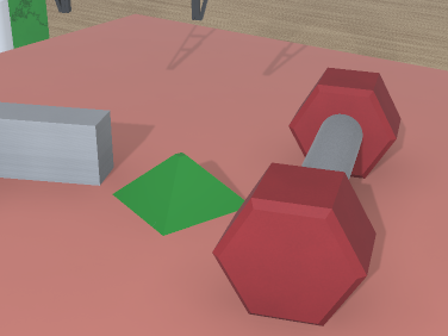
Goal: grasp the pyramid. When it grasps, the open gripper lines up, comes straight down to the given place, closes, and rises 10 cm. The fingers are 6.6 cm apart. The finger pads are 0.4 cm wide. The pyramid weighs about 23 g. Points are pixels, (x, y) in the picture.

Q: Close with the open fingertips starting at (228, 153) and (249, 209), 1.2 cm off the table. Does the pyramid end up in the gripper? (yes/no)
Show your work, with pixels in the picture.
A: Way in: clear.
Between the pads: nothing. They close 0.6 cm short of it.
Answer: no
